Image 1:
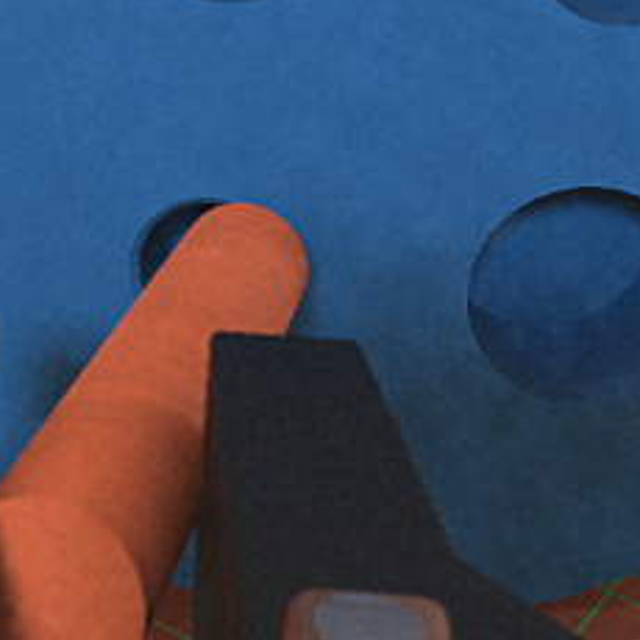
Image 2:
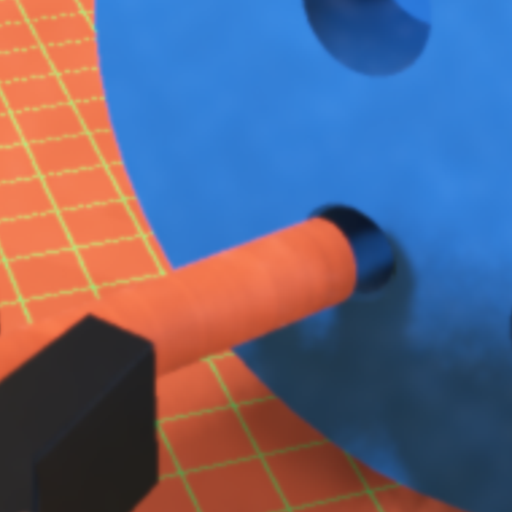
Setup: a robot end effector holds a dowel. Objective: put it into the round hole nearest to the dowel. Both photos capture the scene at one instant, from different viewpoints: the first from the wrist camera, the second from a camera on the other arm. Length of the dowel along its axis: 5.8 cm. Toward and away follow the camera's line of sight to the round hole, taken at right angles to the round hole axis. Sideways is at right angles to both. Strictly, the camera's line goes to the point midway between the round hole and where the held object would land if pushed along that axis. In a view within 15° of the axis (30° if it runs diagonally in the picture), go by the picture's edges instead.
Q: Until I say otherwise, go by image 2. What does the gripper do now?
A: Swing the dowel's rear end 14.6° toward the bottom of the picture and 4.6° nearer to the camera, pivoting on its tip. Shift the dowel 1.2 mm toward the bottom of the picture and 5.8 mm further from the camera. Then slide it straight in.
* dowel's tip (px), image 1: (243, 265)
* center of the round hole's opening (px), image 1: (206, 270)
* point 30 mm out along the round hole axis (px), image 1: (221, 439)
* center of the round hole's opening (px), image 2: (348, 253)
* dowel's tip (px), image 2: (325, 261)
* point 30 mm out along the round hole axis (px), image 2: (216, 366)
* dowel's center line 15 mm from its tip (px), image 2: (235, 296)
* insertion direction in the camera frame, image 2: [0.59, -0.55, 0.60]
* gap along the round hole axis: 10.0 mm
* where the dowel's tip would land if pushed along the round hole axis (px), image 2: (367, 225)
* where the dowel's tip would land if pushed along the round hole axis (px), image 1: (237, 219)
